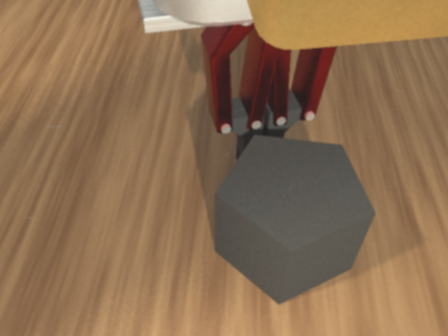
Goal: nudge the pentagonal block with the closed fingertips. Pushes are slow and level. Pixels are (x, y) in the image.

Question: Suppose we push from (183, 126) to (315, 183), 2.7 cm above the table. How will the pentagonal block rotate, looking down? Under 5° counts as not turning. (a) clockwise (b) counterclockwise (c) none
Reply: a
